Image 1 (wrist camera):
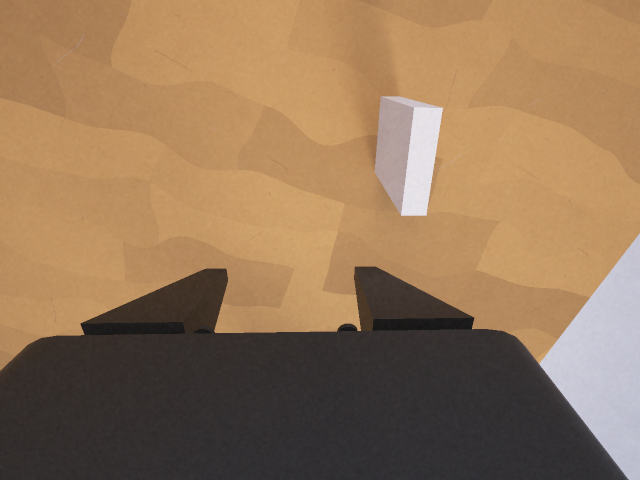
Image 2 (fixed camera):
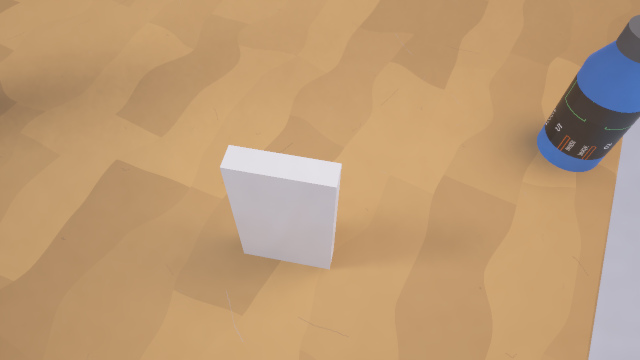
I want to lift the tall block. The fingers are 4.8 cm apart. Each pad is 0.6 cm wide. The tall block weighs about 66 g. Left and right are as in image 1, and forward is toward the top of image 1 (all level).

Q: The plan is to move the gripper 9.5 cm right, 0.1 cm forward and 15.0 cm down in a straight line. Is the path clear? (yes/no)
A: no
